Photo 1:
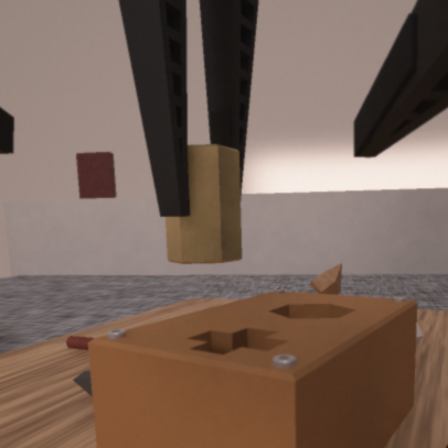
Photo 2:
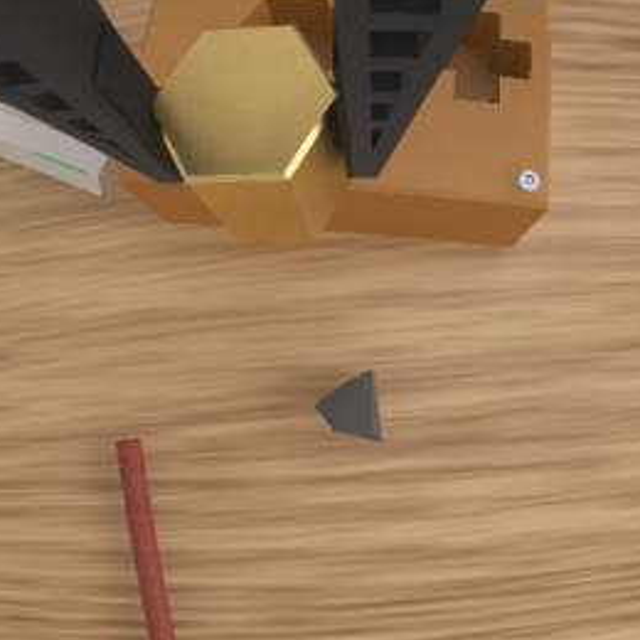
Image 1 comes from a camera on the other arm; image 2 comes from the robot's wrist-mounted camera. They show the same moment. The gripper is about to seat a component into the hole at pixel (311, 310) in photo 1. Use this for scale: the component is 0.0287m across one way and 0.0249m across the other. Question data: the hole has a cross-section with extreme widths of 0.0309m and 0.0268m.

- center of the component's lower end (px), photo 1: (205, 261)
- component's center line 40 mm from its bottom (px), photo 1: (200, 153)
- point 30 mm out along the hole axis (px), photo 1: (311, 224)
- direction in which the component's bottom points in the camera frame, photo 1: [0.02, 0.99, 0.16]
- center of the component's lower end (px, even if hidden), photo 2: (280, 184)
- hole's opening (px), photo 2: (288, 40)
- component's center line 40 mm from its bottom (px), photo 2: (242, 101)
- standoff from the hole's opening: 16.9 mm
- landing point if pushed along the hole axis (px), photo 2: (291, 206)
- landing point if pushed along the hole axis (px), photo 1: (206, 303)
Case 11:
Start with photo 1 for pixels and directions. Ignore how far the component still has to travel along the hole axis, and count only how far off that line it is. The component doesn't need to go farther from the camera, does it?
No, it doesn't.
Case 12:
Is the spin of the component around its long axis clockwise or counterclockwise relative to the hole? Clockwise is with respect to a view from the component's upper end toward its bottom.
counterclockwise
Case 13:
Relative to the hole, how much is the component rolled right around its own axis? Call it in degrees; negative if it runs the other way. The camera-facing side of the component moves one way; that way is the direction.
4
